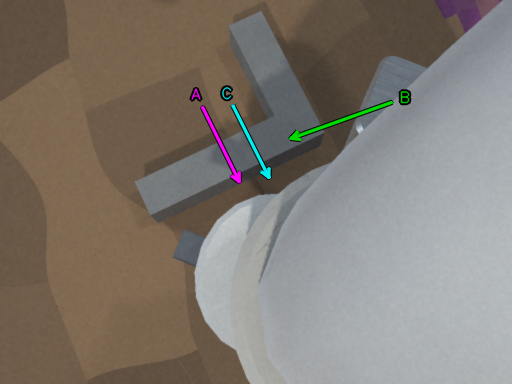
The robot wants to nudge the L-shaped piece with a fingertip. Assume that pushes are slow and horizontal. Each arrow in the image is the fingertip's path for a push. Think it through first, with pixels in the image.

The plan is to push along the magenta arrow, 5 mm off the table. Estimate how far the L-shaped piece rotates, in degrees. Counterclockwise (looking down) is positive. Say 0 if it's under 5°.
Center of mass: (244, 129)
Path: (202, 107) to (239, 181)
Looking along the push, its line passes 15 mm right of the center of mass.
Pushing on the right turns it counterclockwise.
Answer: 22
